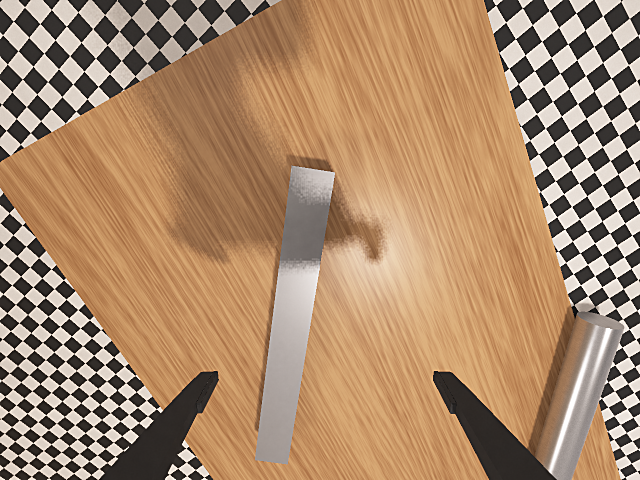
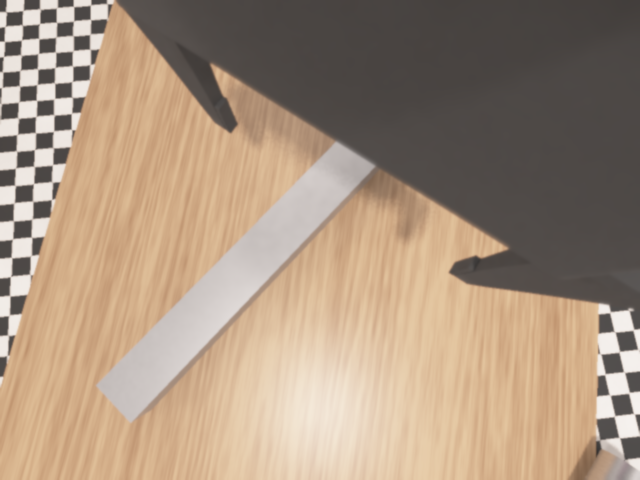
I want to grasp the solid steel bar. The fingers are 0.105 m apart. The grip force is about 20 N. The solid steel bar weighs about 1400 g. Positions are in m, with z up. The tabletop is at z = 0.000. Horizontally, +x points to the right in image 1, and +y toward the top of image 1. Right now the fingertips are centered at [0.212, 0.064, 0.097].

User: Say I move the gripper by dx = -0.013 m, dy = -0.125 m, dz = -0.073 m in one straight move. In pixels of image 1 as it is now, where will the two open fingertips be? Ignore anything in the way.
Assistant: [247, 439] and [370, 439]

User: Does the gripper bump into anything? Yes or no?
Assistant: No
